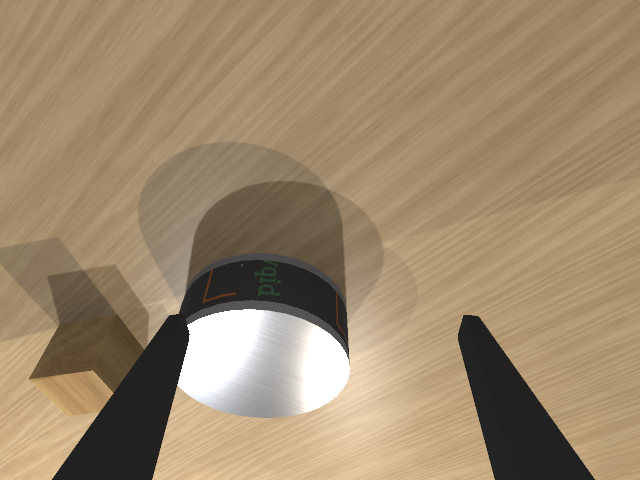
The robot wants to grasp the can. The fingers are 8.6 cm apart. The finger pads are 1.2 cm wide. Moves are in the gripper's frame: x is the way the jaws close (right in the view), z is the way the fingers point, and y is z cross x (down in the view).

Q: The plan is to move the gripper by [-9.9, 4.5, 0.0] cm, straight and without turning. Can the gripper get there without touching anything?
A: Yes.

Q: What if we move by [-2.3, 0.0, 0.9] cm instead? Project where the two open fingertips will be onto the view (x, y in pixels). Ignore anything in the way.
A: [124, 303] and [385, 303]

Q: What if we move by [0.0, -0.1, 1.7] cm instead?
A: [198, 283] and [449, 283]

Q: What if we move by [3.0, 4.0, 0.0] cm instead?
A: [287, 395] and [520, 396]

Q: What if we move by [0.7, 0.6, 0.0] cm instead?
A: [212, 335] and [479, 336]

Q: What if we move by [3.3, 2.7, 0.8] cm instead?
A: [296, 355] and [533, 356]

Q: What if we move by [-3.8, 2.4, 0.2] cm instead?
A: [93, 364] and [337, 365]

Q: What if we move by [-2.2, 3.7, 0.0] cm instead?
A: [145, 389] and [380, 390]
